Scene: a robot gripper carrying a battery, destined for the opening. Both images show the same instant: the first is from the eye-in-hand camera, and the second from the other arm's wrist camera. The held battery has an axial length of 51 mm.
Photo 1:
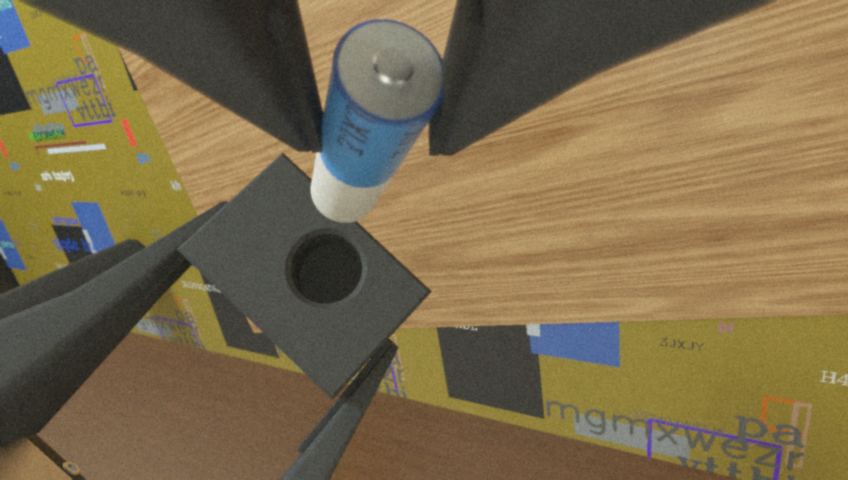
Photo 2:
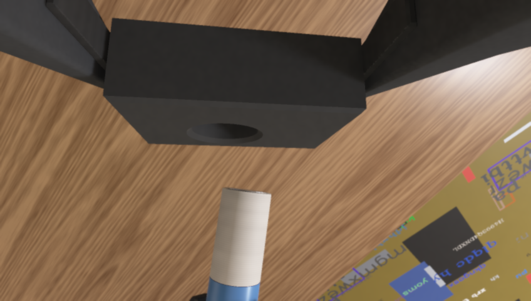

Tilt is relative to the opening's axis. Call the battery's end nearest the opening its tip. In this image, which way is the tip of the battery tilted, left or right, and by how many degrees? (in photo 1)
Left, 10 degrees

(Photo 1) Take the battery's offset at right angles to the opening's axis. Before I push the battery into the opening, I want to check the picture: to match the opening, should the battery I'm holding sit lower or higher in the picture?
lower

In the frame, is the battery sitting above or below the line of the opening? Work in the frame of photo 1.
Above

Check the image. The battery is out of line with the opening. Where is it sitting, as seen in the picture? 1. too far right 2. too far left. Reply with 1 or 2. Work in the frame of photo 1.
1

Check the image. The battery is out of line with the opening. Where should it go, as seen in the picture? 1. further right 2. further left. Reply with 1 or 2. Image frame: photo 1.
2
